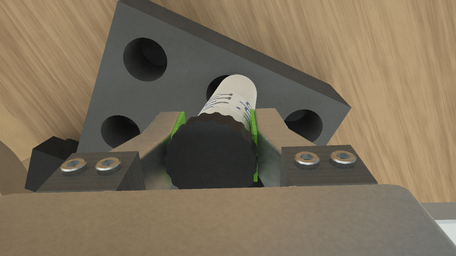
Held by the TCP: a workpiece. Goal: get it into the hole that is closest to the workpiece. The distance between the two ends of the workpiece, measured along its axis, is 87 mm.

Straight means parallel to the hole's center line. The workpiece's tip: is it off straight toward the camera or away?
Away, by 5.2°.
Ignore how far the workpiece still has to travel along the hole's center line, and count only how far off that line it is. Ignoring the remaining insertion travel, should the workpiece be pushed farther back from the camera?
Yes.
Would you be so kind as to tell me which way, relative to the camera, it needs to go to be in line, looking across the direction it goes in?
Away from the camera
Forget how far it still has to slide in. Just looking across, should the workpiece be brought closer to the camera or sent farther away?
farther away
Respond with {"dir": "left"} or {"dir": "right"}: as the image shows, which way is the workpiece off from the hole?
{"dir": "right"}
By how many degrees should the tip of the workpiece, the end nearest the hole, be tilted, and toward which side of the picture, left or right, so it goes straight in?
5.8° to the left
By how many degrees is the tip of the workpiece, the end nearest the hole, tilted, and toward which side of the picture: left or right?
5.8° to the right
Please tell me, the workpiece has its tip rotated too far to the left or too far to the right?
Too far to the right.
